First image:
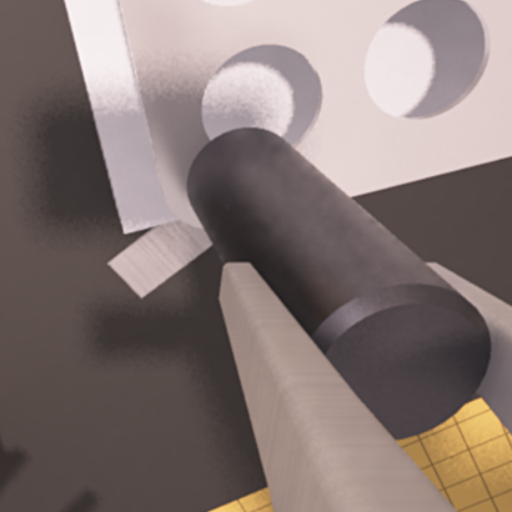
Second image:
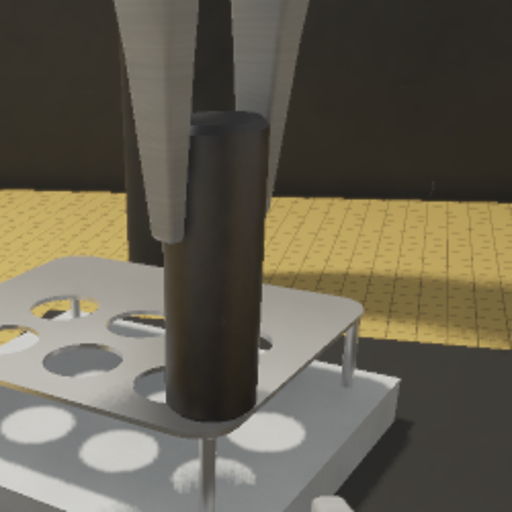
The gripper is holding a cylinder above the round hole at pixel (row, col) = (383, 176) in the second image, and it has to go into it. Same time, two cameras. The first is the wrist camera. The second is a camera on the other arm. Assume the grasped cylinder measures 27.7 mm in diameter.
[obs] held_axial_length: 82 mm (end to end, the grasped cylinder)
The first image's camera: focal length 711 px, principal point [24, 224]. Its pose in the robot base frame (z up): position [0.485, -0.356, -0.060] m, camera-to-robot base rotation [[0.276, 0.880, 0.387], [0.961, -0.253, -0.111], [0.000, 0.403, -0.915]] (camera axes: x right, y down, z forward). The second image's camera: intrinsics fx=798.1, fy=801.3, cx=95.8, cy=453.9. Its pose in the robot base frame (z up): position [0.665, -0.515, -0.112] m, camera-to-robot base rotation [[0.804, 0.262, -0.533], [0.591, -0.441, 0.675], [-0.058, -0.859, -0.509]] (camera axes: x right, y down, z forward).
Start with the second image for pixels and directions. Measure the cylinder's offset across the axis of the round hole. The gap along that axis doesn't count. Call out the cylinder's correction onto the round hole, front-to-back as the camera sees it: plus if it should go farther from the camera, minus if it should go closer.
+15.4 mm

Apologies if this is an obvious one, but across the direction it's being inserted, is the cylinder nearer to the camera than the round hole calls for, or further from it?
nearer
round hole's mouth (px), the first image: [261, 105]
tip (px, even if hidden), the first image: [240, 178]
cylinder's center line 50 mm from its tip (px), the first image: [316, 272]
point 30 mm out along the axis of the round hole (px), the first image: [307, 142]
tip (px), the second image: [210, 404]
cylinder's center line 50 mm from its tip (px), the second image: [213, 242]
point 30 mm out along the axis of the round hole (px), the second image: [175, 294]
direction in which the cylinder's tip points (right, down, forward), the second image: [0.06, 0.86, 0.51]
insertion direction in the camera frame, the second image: [0.06, 0.86, 0.51]
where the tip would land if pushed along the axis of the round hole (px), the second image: [210, 404]
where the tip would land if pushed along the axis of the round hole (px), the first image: [240, 178]
